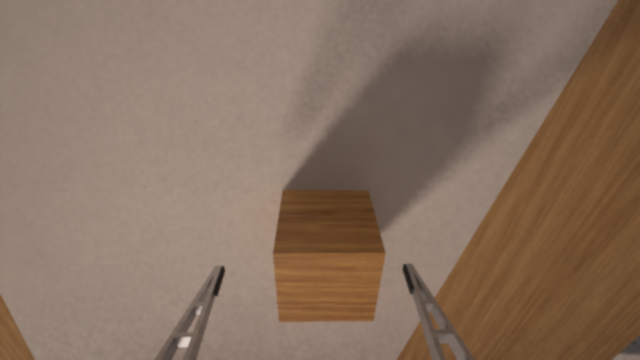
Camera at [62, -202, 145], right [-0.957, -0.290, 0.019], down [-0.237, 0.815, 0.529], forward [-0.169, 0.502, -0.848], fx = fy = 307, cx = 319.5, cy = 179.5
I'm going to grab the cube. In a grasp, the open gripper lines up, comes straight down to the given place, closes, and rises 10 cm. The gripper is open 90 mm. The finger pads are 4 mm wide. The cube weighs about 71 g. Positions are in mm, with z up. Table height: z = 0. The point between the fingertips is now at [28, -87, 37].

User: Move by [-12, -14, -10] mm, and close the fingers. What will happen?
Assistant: It's held firmly, and lifts cleanly.

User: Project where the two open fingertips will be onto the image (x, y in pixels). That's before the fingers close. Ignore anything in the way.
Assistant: [256, 239] and [429, 237]
